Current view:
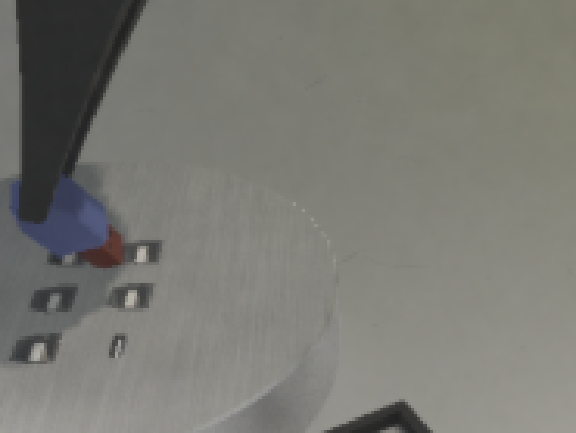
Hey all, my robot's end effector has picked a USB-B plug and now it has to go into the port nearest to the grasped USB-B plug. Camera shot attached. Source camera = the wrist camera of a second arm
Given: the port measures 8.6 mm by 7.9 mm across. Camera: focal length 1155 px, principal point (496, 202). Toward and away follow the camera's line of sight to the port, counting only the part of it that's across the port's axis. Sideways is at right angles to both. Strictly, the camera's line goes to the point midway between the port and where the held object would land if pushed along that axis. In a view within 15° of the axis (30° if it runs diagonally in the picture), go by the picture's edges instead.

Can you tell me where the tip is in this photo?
(109, 253)
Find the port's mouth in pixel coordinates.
(130, 296)
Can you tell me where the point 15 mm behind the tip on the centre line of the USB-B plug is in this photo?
(75, 227)
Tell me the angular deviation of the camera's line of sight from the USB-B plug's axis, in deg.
40
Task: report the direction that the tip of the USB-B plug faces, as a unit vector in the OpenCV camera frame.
[0.23, 0.45, 0.86]
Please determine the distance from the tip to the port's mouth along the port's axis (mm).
11.7
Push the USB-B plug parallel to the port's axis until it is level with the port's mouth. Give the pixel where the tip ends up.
(115, 292)
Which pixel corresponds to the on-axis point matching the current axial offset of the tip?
(124, 257)
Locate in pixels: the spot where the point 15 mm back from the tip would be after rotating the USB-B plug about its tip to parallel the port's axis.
(100, 201)
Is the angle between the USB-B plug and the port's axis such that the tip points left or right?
Right
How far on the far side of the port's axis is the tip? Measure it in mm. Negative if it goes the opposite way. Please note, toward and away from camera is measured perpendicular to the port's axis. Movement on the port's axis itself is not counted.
2.6
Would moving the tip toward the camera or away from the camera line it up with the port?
Toward
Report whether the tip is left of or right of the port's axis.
Left
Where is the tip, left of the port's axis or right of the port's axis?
Left
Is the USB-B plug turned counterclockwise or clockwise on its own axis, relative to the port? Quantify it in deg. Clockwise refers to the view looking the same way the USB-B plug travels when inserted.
Hard to tell from this view: somewhere between 26° clockwise and 13° counterclockwise. I'd look again from closer, or from another side.
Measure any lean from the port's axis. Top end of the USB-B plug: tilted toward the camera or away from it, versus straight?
Toward
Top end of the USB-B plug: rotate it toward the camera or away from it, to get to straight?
Away
